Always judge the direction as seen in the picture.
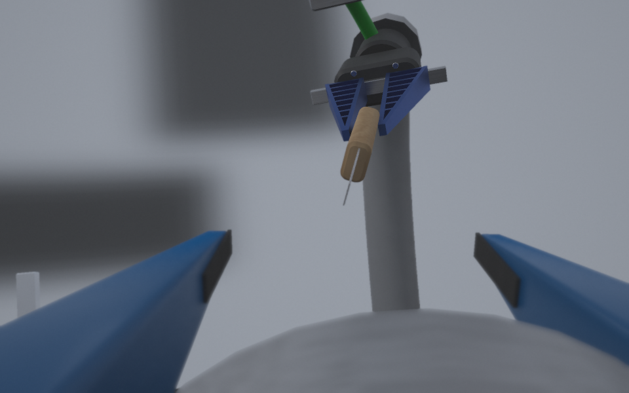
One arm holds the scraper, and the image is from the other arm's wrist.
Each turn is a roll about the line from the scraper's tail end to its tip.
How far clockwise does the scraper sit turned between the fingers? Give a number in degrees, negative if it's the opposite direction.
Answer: 25
